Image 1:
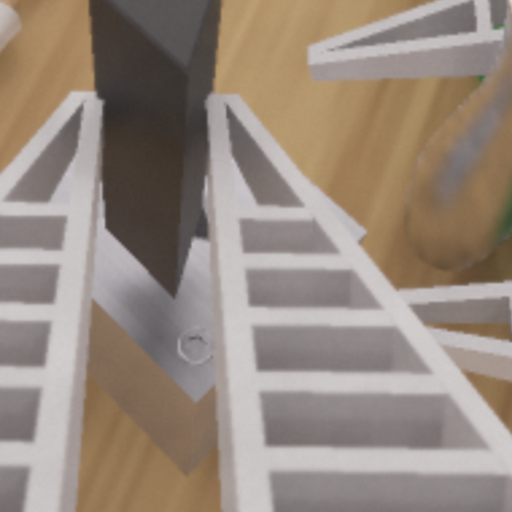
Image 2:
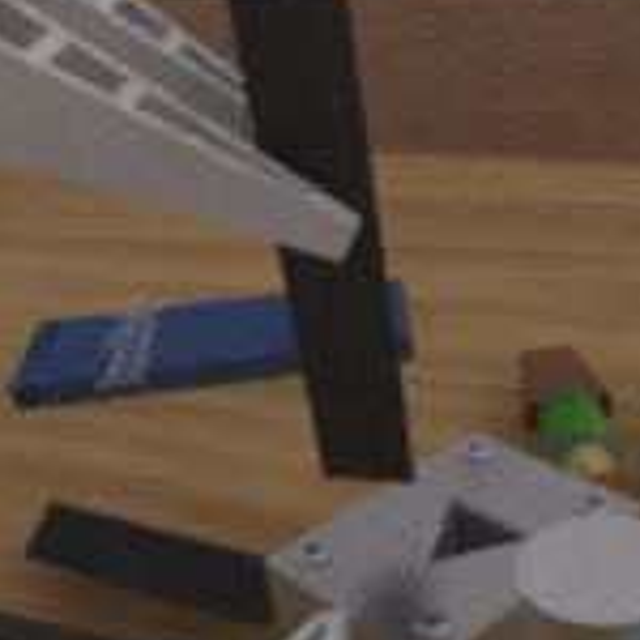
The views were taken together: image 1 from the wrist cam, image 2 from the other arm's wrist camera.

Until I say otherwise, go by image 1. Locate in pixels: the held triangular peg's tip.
(161, 245)
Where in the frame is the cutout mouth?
(172, 199)
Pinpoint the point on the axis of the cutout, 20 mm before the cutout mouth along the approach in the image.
(175, 142)
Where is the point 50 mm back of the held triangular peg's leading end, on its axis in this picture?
(165, 70)
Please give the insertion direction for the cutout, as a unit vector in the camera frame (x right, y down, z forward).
[0.00, 0.52, 0.86]
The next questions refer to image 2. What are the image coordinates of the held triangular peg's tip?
(378, 466)
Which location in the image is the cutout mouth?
(466, 531)
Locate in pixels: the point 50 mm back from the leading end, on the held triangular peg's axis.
(320, 110)
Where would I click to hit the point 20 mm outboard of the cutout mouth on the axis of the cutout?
(454, 417)
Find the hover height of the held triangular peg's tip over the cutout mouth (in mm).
11.7 mm
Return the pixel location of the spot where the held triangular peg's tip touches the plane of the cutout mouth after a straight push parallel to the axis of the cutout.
(389, 530)
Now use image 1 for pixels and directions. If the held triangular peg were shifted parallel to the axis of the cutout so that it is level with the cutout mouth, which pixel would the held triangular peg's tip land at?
(160, 274)
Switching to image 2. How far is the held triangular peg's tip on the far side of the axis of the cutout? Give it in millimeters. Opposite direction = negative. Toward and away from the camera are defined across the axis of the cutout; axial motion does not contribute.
2.9
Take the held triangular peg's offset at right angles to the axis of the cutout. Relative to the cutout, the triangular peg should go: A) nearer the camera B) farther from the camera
A
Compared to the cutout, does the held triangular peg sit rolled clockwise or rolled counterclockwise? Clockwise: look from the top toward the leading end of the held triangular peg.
Clockwise
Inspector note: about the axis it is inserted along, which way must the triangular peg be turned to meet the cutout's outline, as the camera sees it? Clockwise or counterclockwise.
counterclockwise
